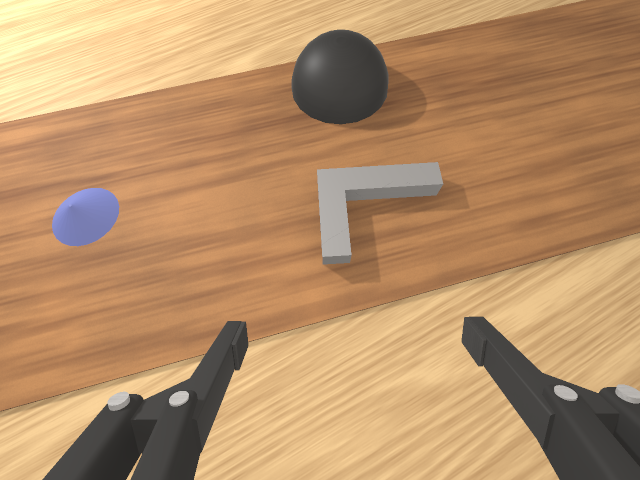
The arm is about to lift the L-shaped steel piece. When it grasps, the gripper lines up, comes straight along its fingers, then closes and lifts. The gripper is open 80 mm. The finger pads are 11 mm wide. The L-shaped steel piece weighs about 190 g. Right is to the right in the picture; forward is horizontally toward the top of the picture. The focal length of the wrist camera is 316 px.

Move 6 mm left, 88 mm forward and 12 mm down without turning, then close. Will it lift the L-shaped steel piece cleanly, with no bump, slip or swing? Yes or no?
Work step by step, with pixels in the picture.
Open fingertips: [257, 160] and [411, 156]
Their height above the table: 41 mm
Way in: clear.
Between the pads: nothing. They close 39 mm to the side of it.
Answer: No

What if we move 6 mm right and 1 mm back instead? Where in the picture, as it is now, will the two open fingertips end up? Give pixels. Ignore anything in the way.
[264, 336] and [480, 333]

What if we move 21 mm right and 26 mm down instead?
[308, 340] and [488, 336]
